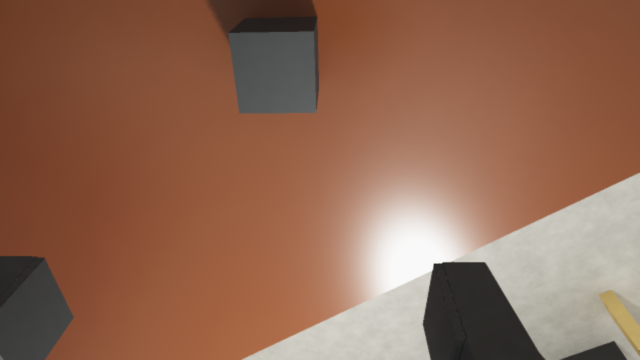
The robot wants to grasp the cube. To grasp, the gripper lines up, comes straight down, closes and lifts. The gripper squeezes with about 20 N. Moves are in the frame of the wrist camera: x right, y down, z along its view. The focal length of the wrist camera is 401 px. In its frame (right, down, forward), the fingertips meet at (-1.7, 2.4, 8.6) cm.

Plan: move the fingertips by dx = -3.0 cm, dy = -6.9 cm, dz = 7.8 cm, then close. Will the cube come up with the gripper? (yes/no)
no
